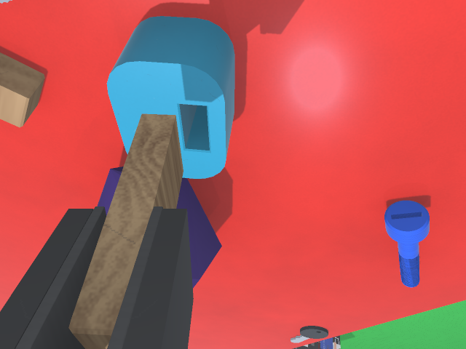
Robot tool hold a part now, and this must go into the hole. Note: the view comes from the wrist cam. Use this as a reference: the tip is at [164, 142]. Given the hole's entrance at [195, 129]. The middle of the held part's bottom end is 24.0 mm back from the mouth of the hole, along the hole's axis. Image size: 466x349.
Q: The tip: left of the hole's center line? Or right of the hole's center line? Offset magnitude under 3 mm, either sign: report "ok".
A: Left
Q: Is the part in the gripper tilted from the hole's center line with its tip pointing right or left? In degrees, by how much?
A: 3° left
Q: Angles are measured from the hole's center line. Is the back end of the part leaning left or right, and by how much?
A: Right, 3°
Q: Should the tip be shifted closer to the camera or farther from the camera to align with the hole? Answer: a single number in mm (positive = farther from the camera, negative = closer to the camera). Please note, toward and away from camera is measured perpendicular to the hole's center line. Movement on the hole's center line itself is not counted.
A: 15.8
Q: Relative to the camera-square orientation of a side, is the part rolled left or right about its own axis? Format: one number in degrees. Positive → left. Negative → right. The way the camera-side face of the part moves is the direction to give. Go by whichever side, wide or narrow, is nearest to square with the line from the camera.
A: 18
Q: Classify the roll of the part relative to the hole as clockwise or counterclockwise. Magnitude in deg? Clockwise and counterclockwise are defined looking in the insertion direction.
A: 0°
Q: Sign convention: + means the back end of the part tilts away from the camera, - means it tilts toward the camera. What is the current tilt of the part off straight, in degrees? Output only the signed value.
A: -3
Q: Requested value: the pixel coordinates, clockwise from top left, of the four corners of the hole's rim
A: [178, 104], [206, 107], [209, 151], [185, 149]
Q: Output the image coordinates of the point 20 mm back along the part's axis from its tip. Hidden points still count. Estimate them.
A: [148, 204]
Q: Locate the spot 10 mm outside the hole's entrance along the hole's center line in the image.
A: [189, 151]
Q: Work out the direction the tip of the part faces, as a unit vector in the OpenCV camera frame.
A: [0.05, -0.74, 0.67]
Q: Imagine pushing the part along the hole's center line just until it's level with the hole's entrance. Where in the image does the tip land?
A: [183, 86]
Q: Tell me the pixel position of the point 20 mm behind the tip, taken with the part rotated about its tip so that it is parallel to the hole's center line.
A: [143, 206]
